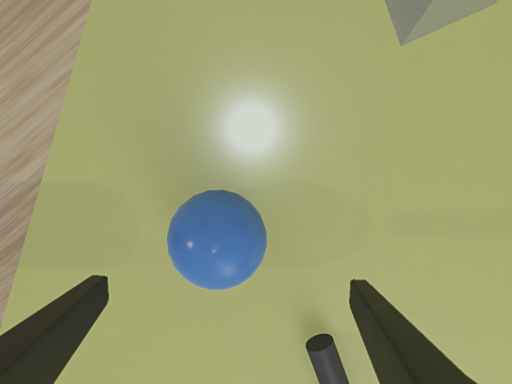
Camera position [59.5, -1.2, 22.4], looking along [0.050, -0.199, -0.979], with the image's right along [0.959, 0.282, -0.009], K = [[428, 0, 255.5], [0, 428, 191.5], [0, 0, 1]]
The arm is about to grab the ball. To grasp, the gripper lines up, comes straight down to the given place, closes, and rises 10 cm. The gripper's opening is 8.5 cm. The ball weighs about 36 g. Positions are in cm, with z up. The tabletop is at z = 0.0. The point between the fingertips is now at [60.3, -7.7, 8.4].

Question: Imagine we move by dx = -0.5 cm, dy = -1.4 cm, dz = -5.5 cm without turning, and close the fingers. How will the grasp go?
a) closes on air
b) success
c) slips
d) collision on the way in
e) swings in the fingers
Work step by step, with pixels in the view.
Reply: Open fingertips: [130, 262] and [306, 265]
Their height above the table: 2.9 cm
Way in: clear.
The fingers overlap it by 1.9 cm from their tips.
Width at the pads: 4.4 cm
Once gripped, the pads press on it about 20° from head-on.
Weight: about 36 g
Center of mass: [217, 239], 1.1 cm horizontally from the middle of where it's gripped
The pads can hold that.
Answer: b

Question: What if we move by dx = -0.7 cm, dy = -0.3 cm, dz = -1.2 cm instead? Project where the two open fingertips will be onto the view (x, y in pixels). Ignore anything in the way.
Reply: [100, 278] and [323, 281]

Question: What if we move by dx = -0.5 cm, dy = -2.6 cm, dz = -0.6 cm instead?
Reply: [86, 338] and [311, 342]
